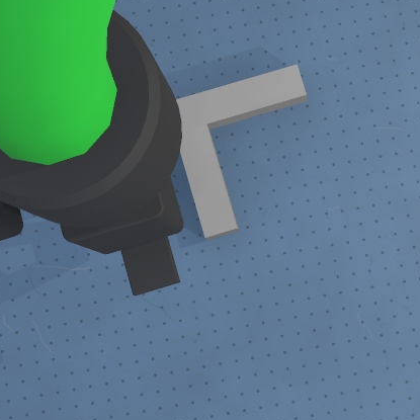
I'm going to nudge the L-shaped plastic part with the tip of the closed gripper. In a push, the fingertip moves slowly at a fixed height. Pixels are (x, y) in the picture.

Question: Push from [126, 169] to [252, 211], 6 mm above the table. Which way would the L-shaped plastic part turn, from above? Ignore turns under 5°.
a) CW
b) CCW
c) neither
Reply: b
